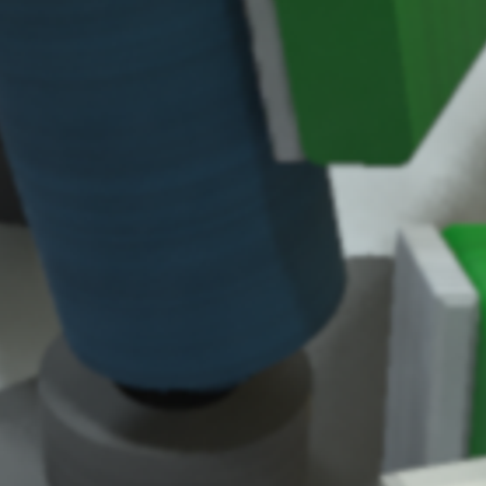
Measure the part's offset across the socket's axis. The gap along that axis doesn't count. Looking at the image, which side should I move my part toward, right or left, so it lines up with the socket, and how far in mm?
Left, 4 mm
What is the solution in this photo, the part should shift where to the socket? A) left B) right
A
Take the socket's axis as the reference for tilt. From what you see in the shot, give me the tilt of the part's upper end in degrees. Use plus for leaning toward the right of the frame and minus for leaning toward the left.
-12°
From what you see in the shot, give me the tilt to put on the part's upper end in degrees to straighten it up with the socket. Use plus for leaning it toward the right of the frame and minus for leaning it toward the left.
12°
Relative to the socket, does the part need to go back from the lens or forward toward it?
Back from the lens, 1 mm.
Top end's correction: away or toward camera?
away
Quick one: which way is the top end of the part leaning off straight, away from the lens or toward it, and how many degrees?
Toward the lens, 3°
